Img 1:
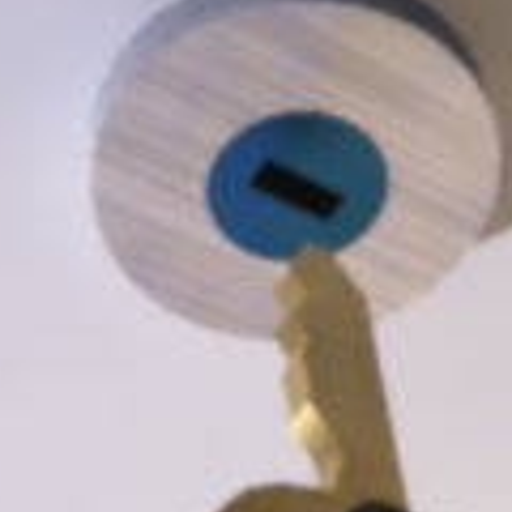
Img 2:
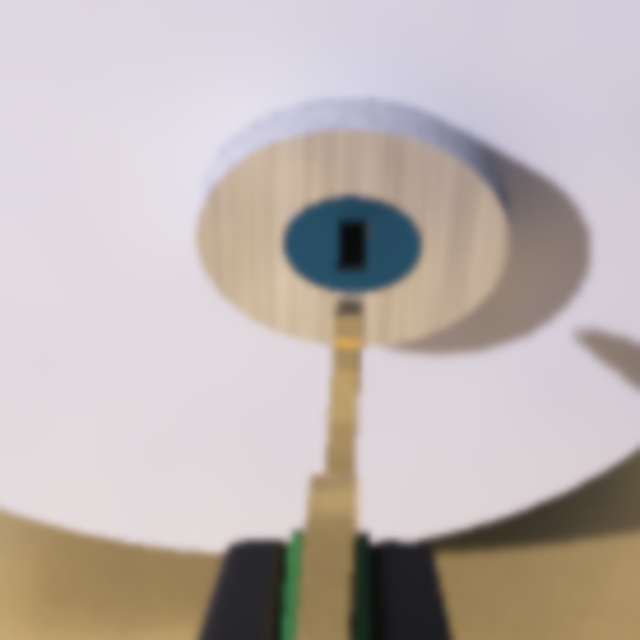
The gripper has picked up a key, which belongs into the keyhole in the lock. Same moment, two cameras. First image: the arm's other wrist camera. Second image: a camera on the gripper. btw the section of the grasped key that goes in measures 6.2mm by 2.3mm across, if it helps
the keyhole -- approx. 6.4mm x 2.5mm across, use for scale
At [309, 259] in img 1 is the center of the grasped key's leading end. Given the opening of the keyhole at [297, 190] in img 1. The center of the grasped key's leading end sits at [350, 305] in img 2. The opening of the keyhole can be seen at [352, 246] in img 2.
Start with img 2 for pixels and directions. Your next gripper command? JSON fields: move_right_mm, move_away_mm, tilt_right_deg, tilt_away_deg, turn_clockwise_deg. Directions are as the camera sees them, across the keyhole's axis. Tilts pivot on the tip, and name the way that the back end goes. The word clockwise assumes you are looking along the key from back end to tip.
{"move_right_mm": 0.0, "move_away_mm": 0.0, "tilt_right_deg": 1, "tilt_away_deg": -2, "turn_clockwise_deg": 2}
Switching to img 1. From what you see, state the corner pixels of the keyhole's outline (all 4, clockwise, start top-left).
[266, 156], [348, 196], [327, 222], [246, 184]
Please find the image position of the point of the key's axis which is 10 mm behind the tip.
[330, 377]
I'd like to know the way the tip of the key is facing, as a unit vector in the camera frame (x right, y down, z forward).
[-0.14, -0.83, 0.55]
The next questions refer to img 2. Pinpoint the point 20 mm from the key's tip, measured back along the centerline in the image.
[337, 510]
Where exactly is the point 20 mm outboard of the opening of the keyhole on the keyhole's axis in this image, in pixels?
[346, 432]
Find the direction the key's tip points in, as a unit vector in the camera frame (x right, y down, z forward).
[0.03, -0.77, 0.64]
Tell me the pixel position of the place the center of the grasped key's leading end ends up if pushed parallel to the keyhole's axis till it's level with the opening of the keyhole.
[352, 246]
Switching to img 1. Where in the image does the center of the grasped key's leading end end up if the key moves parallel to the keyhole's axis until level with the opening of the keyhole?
[298, 190]
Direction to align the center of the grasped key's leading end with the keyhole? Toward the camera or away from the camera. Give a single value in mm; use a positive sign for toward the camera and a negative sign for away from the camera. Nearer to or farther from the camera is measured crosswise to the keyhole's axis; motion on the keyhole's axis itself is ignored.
0.0
